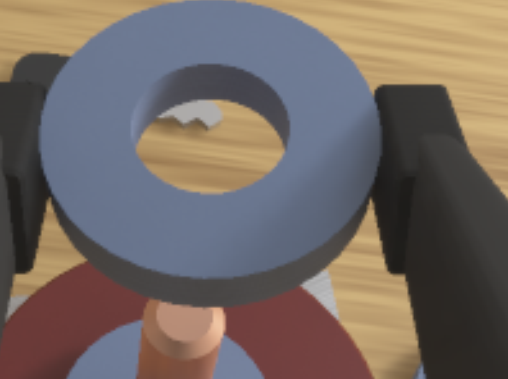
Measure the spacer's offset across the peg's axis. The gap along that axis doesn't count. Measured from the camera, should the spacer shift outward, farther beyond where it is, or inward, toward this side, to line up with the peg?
Inward
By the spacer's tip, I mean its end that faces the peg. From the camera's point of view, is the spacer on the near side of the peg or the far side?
The far side.
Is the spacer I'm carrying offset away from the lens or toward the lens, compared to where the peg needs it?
It's offset away from the lens.
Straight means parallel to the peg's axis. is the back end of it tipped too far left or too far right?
left
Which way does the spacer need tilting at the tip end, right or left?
Left
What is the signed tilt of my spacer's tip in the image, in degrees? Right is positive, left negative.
5.3°
